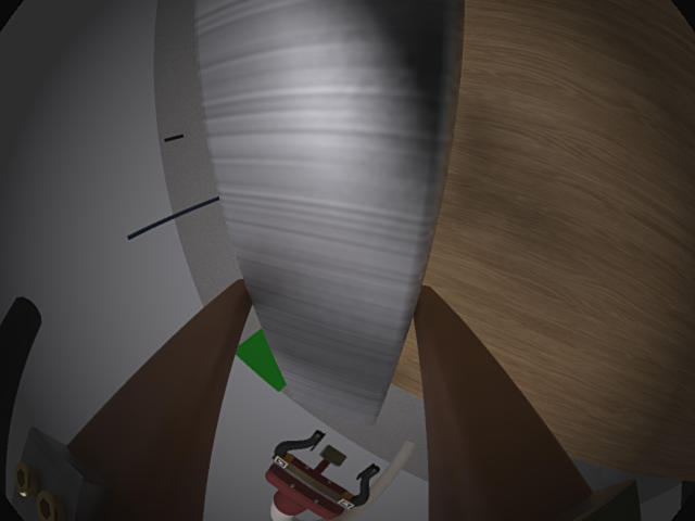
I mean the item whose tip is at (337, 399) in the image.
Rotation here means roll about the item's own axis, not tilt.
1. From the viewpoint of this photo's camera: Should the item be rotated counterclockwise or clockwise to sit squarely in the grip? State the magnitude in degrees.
Counterclockwise, 16.6 degrees
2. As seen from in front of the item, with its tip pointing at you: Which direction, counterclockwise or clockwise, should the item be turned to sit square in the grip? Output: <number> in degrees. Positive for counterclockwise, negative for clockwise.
-16.6
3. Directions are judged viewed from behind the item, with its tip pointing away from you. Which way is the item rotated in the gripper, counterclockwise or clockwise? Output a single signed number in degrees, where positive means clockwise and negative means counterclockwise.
16.6
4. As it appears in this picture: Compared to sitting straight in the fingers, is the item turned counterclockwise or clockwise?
Clockwise
